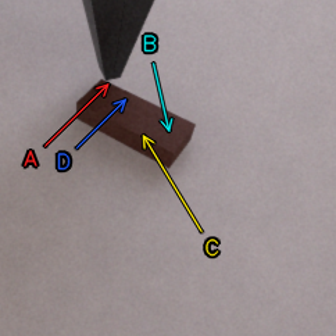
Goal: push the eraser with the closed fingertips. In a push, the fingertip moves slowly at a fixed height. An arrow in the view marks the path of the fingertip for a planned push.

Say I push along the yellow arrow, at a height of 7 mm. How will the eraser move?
It slides, and turns counterclockwise by about 20° (seen from above).
